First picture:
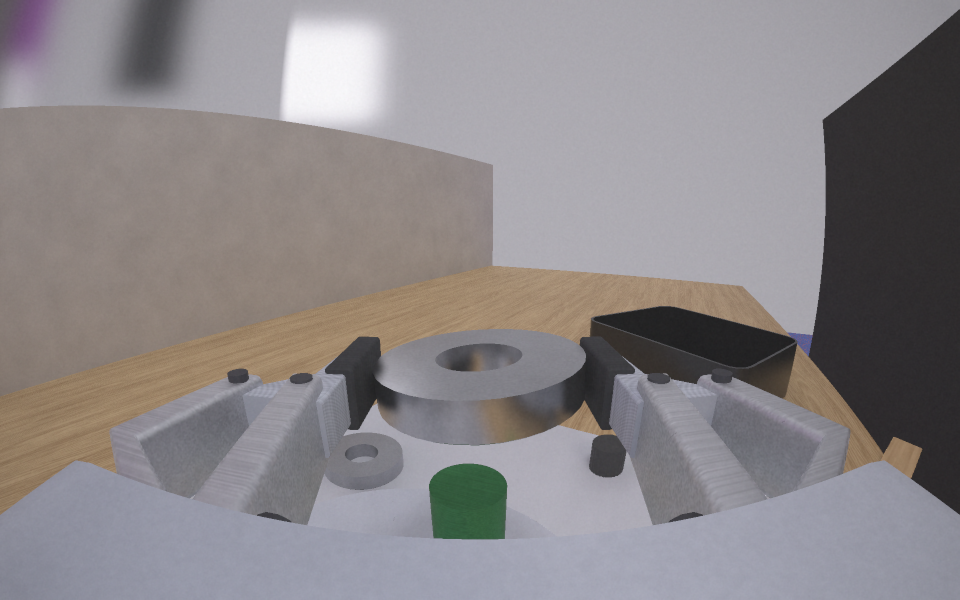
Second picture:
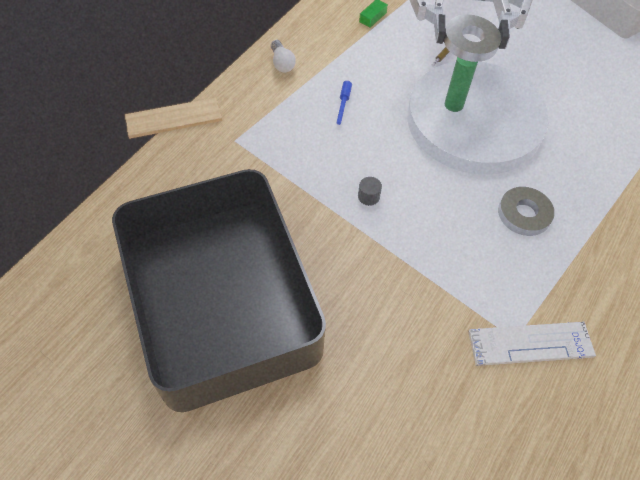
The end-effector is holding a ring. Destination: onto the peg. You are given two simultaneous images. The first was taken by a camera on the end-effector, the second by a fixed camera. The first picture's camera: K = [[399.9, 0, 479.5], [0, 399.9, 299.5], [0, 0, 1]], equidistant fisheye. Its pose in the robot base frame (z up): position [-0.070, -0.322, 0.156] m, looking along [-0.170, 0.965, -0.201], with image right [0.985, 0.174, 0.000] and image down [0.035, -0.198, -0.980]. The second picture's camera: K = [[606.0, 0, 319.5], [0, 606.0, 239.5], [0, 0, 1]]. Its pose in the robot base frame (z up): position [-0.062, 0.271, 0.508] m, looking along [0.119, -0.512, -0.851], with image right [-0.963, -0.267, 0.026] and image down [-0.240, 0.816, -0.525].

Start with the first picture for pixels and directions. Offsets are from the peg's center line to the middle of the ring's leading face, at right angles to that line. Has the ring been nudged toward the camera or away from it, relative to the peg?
Away from it

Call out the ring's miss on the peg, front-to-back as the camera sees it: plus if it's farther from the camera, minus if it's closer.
+5.7 mm

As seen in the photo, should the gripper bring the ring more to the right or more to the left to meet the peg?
It should bring it more to the left.

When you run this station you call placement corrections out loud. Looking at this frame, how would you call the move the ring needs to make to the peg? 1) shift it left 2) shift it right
1

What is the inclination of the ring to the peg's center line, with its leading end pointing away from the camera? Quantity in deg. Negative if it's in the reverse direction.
-1.4

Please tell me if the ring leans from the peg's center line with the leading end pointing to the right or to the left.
Right

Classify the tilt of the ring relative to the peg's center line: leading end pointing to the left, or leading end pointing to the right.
Right
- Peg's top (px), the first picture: [468, 485]
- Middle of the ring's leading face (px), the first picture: [481, 392]
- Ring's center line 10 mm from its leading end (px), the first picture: [478, 356]
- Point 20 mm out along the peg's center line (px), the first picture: [467, 424]
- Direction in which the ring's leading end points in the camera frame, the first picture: [0.07, 0.98, 0.18]
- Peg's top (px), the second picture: [467, 59]
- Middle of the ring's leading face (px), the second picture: [470, 41]
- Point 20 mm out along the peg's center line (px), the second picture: [472, 43]
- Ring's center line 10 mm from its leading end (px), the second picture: [473, 33]
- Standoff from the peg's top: 26.3 mm
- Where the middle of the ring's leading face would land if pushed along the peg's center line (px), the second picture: [464, 62]
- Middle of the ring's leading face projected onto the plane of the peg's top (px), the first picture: [481, 473]
